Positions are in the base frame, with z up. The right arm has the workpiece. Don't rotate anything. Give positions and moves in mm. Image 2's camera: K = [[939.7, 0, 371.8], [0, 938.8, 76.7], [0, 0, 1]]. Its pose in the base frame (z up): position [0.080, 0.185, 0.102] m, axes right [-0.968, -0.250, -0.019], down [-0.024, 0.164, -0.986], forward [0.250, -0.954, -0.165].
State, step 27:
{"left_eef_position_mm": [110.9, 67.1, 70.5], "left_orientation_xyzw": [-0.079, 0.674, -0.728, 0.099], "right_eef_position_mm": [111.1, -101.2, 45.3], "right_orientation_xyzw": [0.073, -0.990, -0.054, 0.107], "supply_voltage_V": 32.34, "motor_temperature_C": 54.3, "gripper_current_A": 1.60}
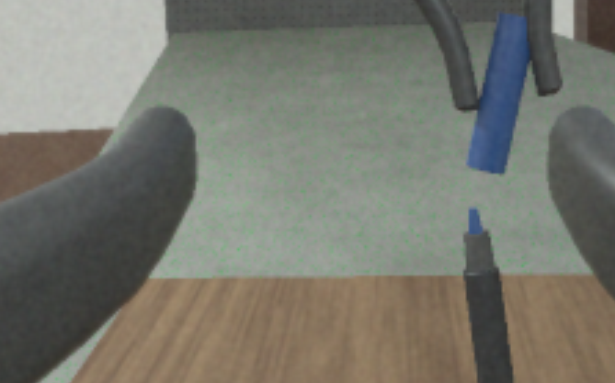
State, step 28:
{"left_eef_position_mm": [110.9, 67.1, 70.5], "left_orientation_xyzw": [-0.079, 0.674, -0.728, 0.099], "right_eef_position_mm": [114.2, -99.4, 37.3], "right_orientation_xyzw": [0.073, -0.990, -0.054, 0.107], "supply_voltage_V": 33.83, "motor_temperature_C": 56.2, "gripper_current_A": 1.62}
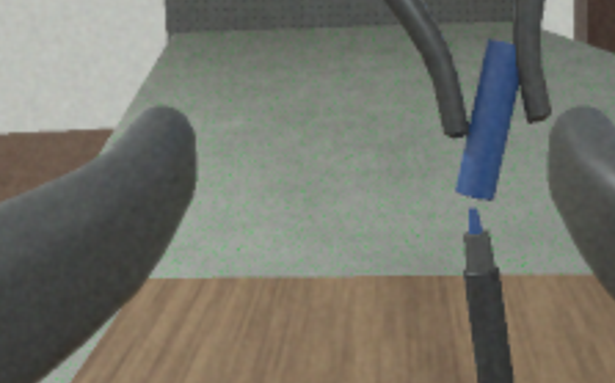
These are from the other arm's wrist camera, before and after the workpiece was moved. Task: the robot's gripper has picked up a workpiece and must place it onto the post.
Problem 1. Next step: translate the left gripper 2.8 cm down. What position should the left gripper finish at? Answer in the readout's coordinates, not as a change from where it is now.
[110.9, 67.1, 42.5]
